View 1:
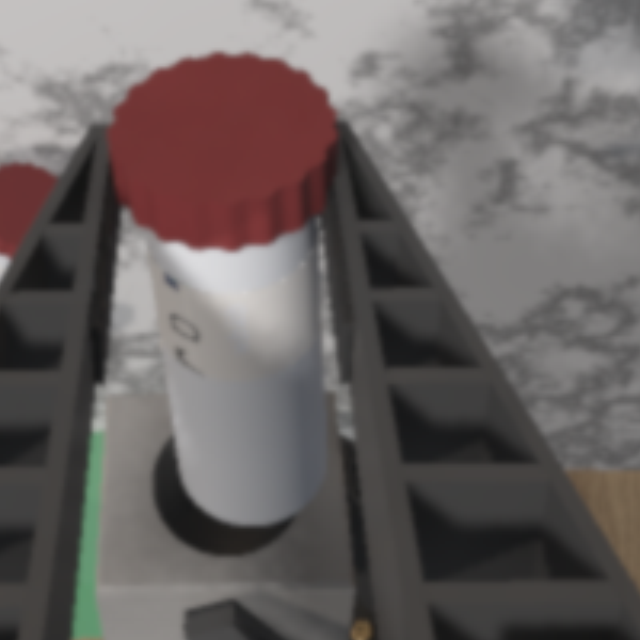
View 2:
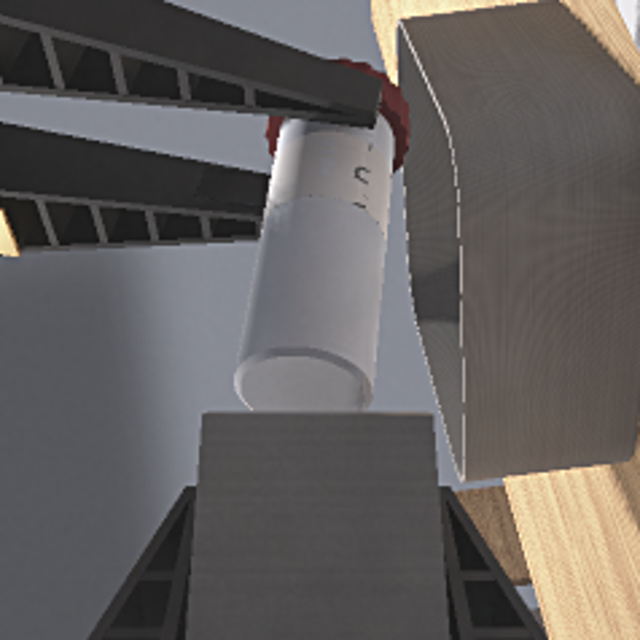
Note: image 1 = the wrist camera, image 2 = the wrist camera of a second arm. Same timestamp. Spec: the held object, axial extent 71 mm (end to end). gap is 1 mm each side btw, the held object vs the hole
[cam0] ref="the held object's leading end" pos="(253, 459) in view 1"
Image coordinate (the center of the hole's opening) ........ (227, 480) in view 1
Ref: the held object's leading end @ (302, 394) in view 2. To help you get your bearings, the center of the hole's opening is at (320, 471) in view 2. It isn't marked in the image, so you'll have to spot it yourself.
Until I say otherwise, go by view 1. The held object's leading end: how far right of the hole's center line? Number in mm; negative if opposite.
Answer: +4.3
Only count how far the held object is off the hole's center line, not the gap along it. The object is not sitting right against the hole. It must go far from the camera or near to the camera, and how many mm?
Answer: Far from the camera, by 2.8 mm.
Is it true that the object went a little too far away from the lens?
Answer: No
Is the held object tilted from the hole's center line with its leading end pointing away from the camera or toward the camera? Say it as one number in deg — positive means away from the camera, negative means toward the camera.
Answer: -6
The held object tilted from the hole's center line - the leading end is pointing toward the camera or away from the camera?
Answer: Toward
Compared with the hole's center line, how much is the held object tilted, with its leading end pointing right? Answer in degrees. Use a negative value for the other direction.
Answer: +3
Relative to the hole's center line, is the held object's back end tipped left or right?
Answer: Left
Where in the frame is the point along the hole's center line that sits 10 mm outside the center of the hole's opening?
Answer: (226, 449)
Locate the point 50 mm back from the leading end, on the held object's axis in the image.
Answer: (232, 237)
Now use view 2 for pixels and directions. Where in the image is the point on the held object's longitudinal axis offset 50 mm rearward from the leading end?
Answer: (330, 186)
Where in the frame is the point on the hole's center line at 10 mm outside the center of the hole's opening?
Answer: (320, 418)
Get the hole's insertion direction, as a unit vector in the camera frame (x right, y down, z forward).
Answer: [0.00, 0.83, -0.55]
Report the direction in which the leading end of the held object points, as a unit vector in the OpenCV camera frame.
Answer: [-0.10, 0.80, -0.59]
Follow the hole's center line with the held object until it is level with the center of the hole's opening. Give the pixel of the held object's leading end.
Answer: (301, 458)
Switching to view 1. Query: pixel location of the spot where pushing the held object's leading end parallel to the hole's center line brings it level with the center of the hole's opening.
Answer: (253, 497)
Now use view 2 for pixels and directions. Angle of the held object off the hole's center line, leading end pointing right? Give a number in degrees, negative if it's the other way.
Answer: -6
